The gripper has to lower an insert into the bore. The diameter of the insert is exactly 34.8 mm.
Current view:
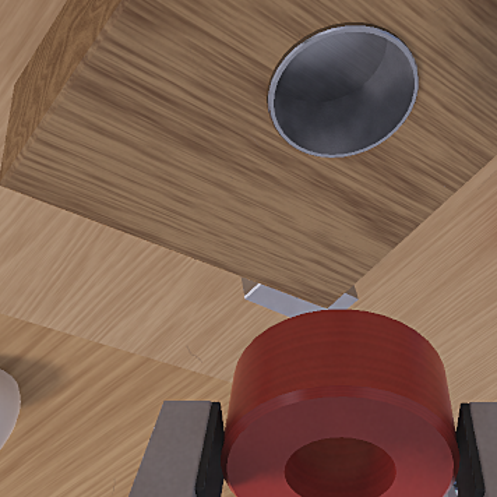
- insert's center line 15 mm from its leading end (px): x=340, y=467
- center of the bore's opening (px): x=345, y=97
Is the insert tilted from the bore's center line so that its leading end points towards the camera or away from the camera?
away
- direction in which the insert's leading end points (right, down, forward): [0.00, -0.58, 0.82]
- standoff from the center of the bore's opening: 78.2 mm
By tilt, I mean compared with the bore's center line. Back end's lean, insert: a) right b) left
b
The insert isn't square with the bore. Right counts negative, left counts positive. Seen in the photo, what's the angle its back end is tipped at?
10°
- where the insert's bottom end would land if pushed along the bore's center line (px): x=265, y=111
